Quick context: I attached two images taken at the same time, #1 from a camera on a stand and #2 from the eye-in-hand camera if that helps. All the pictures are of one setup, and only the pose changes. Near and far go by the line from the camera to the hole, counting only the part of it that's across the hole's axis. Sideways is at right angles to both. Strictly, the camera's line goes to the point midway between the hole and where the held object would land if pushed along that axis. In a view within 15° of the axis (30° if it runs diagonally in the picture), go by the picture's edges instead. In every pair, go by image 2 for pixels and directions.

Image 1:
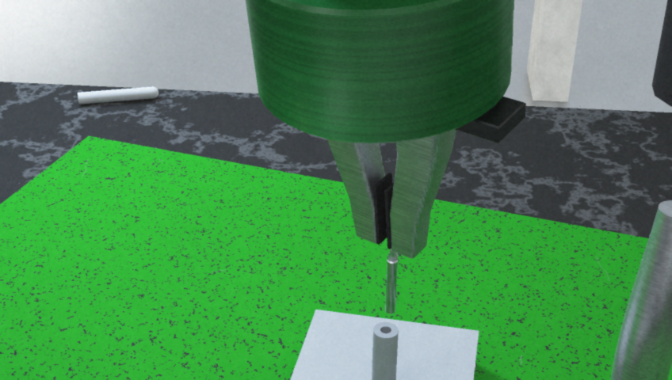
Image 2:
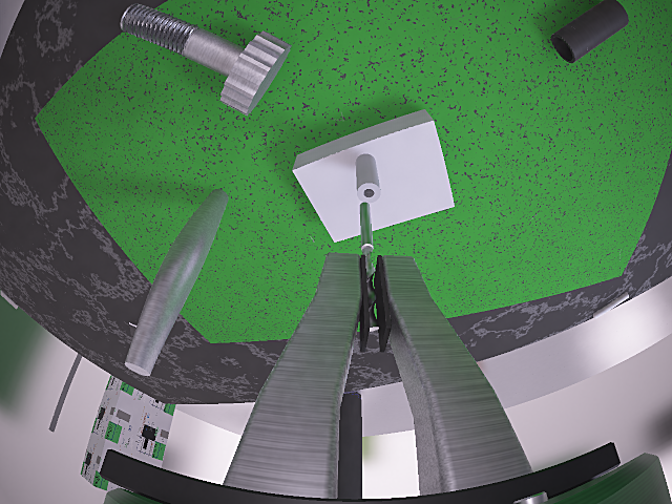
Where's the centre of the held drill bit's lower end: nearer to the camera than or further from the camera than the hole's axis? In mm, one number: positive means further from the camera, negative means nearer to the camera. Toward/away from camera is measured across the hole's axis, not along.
-1

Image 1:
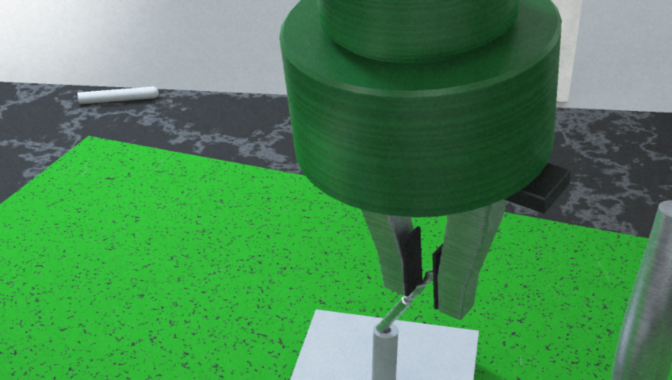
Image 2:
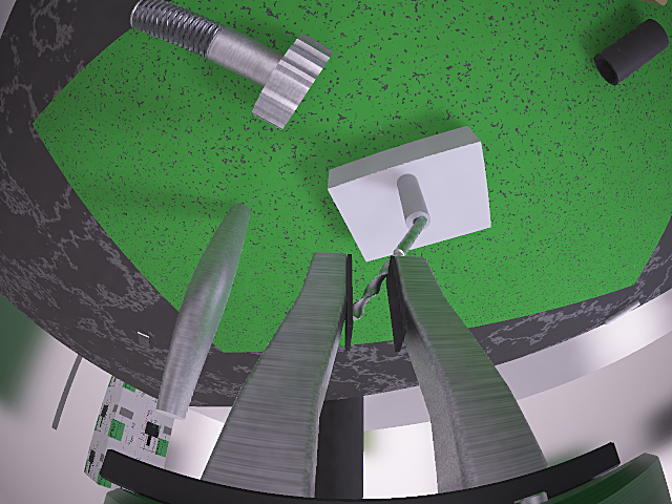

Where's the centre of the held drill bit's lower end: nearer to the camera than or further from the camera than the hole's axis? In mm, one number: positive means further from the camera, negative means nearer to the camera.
-1

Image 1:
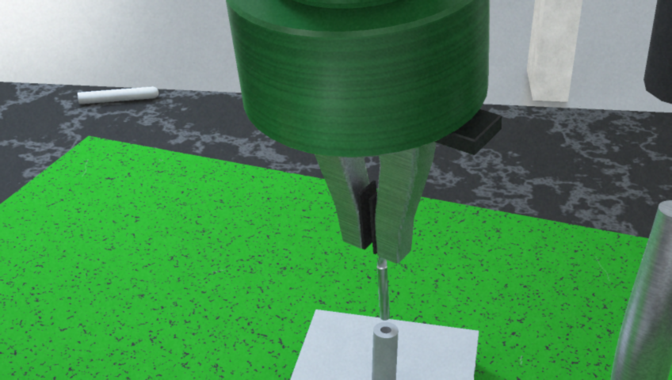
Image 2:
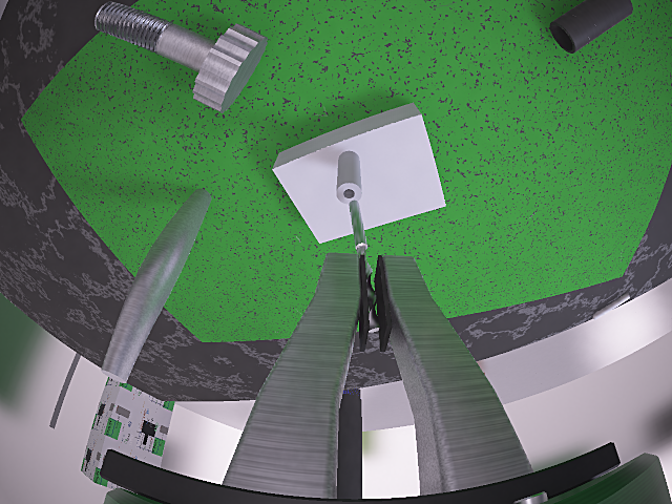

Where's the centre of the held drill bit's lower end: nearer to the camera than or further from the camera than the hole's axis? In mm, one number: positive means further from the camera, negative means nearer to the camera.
2

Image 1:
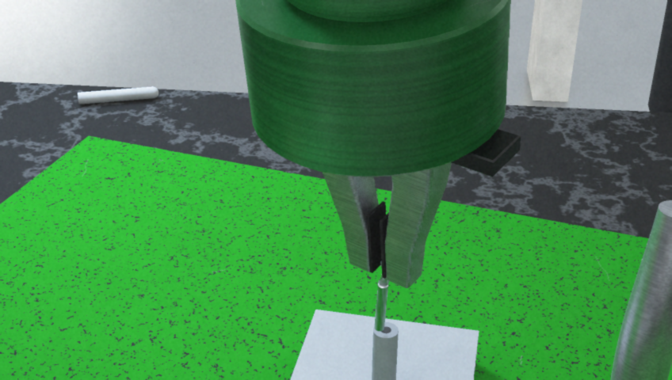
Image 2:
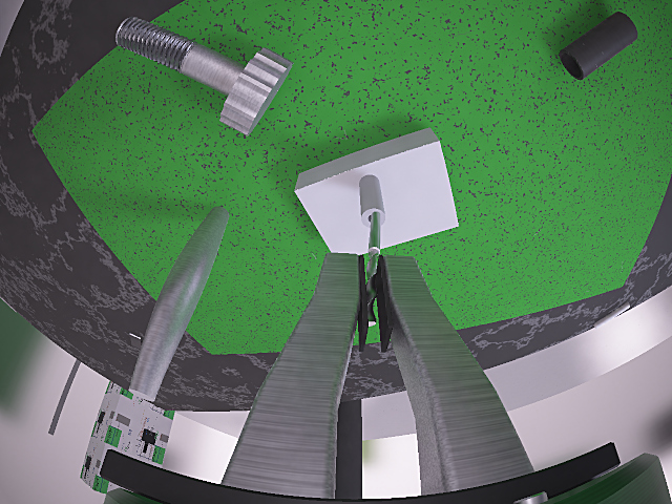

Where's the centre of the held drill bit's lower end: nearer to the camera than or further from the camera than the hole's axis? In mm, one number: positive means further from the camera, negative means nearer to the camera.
-4
